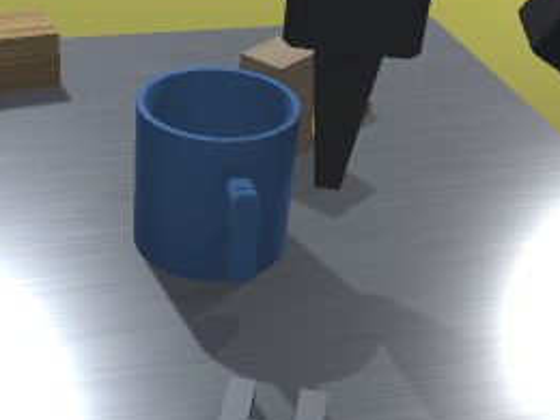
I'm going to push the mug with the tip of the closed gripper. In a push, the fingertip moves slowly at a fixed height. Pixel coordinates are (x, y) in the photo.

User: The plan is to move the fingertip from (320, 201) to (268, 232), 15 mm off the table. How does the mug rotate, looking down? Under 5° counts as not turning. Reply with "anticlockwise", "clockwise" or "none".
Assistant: clockwise
